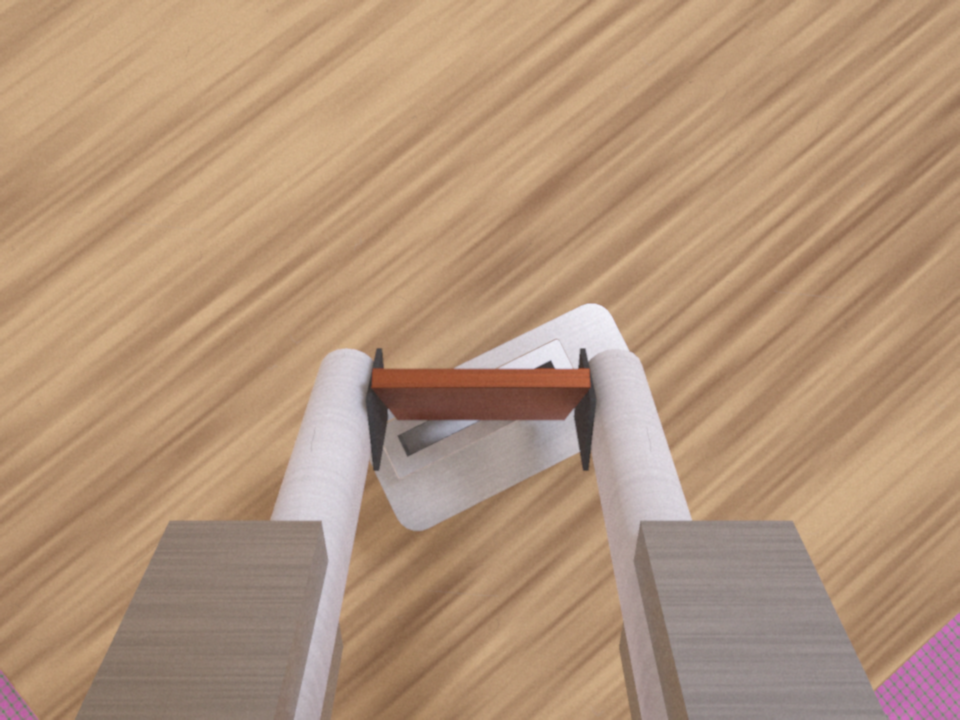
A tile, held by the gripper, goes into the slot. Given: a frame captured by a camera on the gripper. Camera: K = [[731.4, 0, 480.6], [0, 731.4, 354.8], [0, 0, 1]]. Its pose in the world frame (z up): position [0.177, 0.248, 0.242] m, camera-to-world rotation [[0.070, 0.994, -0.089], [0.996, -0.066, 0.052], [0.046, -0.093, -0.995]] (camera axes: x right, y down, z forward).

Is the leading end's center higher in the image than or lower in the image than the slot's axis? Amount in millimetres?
1 mm lower

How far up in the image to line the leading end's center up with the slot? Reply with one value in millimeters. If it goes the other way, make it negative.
1

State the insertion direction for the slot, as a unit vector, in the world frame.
[0.00, 0.00, -1.00]

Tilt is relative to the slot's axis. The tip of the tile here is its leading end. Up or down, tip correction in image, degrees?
Up 8°

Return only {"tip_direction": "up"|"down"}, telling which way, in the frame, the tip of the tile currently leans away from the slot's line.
{"tip_direction": "down"}

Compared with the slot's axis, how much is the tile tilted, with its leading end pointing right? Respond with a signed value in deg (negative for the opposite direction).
3

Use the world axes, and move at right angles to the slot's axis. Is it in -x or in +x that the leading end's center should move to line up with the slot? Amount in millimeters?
1 mm -x

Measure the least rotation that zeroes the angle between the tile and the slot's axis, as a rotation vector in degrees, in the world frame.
[-2, 8, 0]

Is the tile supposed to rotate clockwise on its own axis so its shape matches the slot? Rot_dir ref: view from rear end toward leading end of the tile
no

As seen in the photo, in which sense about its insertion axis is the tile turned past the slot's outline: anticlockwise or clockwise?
clockwise
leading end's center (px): (481, 412)
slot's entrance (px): (479, 407)
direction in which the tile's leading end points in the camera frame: [0.00, 0.23, 0.97]
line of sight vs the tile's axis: 9°
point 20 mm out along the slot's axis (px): (483, 406)
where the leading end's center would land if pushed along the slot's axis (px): (480, 413)
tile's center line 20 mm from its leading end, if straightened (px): (484, 411)
